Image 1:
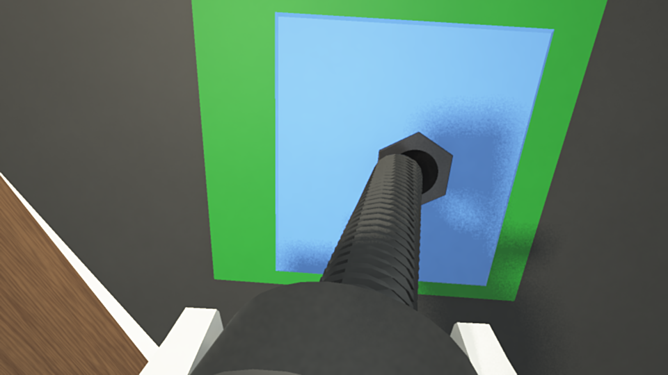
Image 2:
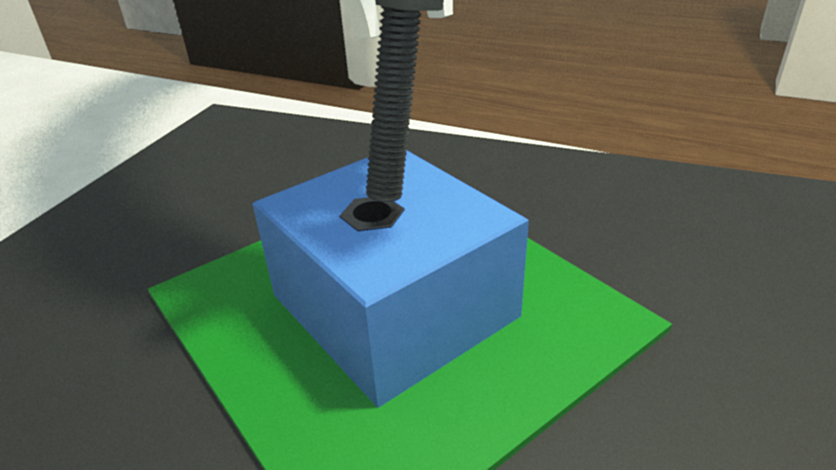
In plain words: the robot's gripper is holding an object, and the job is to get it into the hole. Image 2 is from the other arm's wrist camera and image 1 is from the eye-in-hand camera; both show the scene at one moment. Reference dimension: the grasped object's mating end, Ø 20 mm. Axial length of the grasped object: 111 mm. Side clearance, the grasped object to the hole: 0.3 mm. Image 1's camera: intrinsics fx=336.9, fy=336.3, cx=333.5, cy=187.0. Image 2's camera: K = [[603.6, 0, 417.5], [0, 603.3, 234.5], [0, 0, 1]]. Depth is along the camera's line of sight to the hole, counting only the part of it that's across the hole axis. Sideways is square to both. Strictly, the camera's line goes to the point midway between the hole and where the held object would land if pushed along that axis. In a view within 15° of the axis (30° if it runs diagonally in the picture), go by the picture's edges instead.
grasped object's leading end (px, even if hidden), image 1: (396, 176)
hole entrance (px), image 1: (413, 173)
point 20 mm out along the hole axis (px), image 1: (423, 191)
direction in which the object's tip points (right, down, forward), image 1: [0.25, -0.35, 0.90]
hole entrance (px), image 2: (372, 211)
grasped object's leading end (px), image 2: (383, 194)
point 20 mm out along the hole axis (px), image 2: (368, 178)
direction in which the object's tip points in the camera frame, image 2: [-0.11, 0.88, 0.45]
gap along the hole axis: 7 mm
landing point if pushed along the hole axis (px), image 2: (384, 206)
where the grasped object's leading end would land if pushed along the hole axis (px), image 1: (394, 171)
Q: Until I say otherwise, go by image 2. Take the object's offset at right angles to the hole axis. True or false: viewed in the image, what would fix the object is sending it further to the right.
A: False
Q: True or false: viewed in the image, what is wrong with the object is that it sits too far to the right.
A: True
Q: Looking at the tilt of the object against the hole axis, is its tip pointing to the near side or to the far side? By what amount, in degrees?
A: near side, 8°
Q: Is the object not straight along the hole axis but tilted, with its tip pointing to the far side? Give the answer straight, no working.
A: no
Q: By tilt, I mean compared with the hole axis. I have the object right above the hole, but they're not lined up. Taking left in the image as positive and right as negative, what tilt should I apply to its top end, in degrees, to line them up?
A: 10°
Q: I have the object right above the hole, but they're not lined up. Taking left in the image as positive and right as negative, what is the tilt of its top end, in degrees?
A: -10°
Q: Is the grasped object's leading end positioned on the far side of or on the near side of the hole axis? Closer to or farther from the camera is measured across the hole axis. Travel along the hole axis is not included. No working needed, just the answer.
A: far side
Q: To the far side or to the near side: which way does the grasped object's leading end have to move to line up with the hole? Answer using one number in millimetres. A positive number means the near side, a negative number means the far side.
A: 4
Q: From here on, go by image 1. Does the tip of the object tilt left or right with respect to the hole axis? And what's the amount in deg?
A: right, 11°
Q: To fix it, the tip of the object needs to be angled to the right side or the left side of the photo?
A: It needs to be angled to the left side.
